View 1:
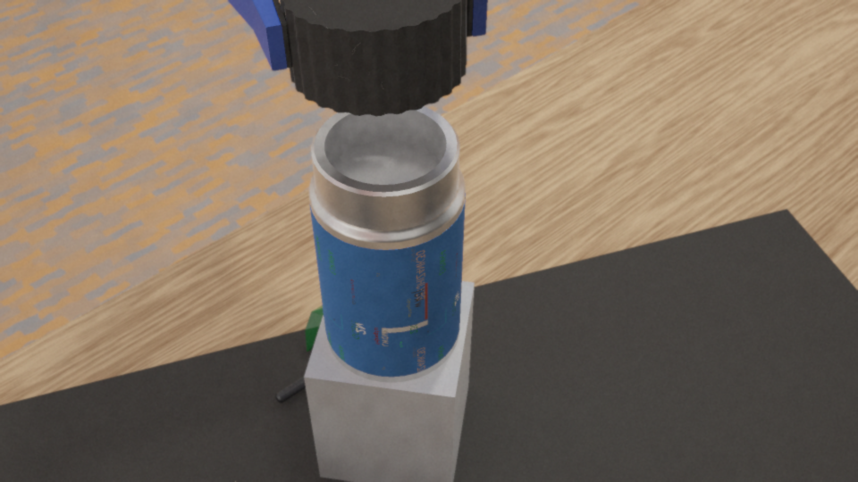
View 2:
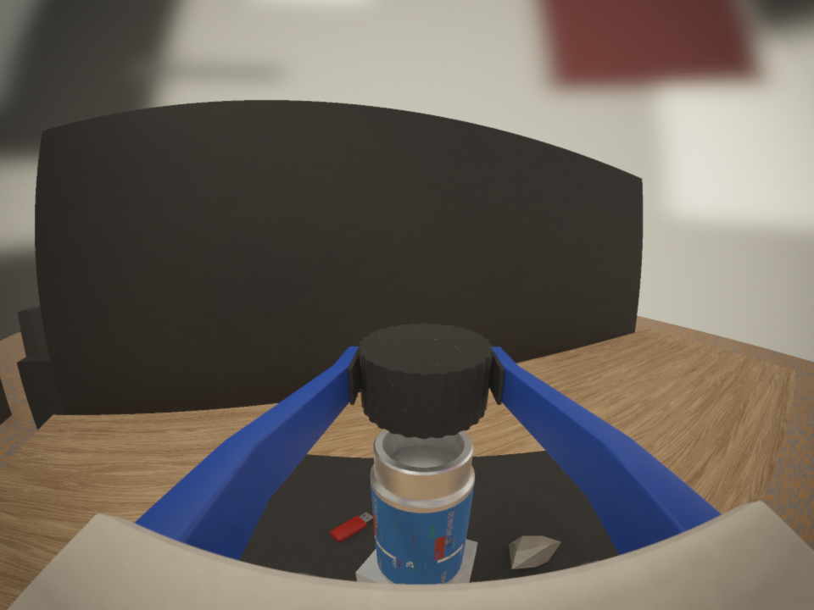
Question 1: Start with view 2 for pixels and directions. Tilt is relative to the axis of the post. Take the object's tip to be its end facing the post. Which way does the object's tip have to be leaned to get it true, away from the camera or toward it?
Toward

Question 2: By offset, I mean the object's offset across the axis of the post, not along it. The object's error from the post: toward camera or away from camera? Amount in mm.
Toward camera, 6 mm.
